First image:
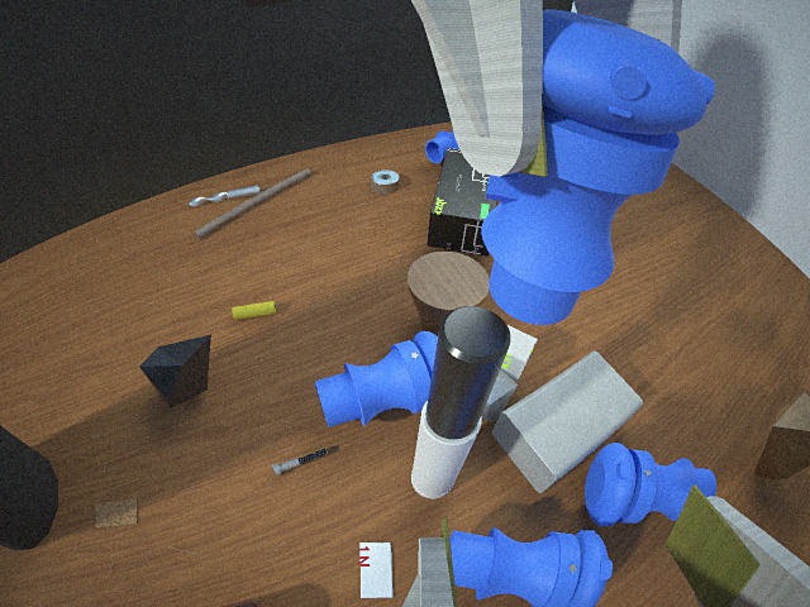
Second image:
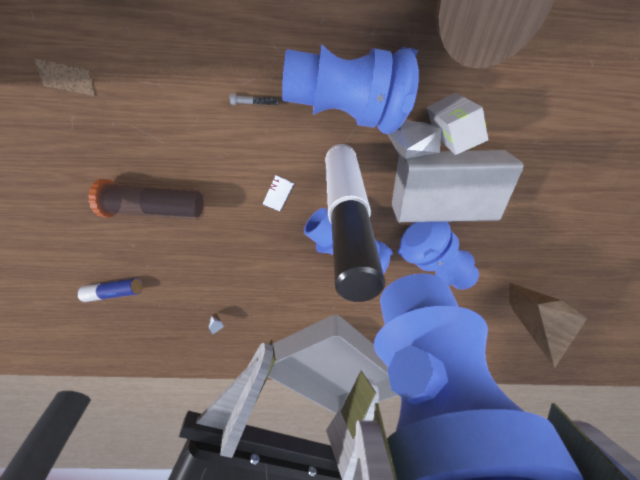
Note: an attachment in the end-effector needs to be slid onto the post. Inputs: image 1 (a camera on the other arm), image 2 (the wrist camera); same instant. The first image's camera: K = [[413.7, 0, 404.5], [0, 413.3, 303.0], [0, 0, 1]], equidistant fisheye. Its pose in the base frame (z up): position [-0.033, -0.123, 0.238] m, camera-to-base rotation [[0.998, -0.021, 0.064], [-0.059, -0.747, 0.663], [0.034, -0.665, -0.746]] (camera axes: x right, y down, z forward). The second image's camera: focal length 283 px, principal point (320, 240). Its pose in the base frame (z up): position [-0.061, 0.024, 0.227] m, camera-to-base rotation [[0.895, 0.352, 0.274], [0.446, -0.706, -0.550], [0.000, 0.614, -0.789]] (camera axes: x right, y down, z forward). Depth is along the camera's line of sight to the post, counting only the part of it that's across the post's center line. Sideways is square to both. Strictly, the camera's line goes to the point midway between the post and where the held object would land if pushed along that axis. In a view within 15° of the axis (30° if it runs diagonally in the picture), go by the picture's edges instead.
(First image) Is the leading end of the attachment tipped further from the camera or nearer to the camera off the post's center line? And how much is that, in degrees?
0°
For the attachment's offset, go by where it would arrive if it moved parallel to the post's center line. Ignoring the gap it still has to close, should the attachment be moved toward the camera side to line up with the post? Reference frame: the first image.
Yes
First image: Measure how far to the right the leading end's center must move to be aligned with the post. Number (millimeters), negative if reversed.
-12.6
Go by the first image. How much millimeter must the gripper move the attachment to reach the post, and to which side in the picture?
12.6 mm to the left
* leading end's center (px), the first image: (532, 290)
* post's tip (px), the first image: (476, 330)
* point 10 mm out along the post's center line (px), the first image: (482, 308)
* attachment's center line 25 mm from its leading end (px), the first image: (554, 227)
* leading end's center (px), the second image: (414, 297)
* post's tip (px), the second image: (360, 287)
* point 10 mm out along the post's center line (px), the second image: (363, 306)
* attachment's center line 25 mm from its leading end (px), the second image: (433, 353)
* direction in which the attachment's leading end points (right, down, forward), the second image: [0.00, -0.61, 0.79]
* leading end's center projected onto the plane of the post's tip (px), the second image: (410, 286)
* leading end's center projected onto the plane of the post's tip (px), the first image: (527, 303)
